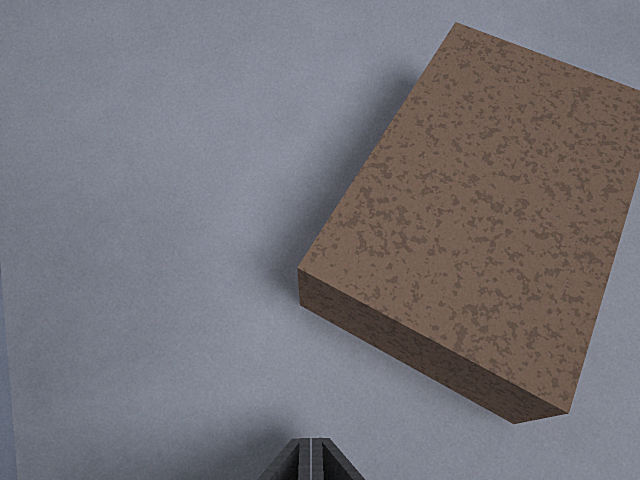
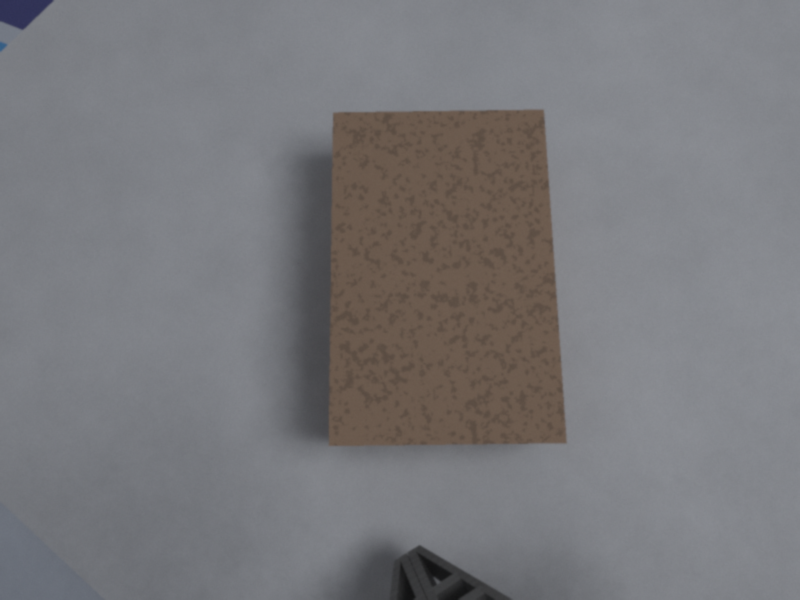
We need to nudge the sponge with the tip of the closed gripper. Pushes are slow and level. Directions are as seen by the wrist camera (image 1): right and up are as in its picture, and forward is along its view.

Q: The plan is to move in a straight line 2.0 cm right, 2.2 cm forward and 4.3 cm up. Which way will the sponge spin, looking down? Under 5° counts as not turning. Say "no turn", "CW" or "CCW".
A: CW

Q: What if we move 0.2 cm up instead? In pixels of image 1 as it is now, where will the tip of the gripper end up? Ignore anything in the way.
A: (310, 453)
